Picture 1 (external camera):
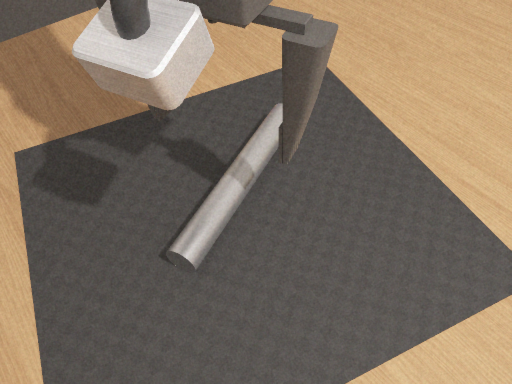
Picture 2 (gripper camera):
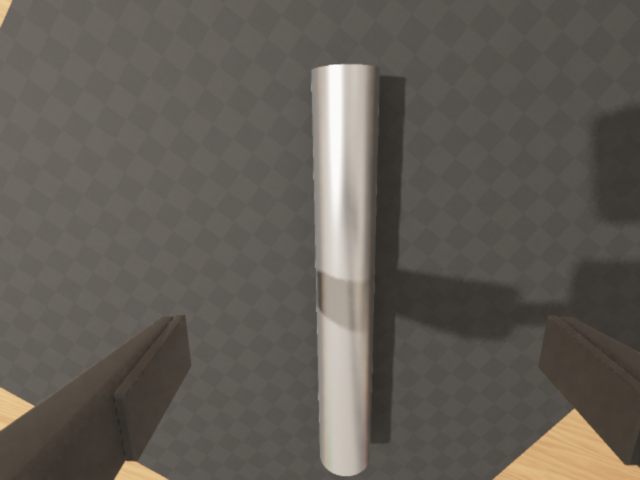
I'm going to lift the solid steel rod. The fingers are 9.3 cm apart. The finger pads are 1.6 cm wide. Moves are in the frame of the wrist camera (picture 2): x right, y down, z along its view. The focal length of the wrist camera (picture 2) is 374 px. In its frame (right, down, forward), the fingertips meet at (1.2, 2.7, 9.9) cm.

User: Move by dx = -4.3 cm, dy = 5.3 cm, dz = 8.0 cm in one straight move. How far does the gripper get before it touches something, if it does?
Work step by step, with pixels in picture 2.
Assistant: Path of the gripper's tip: (364, 341) to (254, 406)
Height above the table: 6.9 cm to 0.8 cm
After 9.0 cm, a finger hits the solid steel rod at (368, 415).
Answer: About 9.0 cm

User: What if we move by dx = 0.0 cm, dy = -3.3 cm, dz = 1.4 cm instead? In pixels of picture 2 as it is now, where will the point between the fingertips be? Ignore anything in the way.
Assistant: (358, 218)

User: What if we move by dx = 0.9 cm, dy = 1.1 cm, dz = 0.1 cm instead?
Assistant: (398, 380)
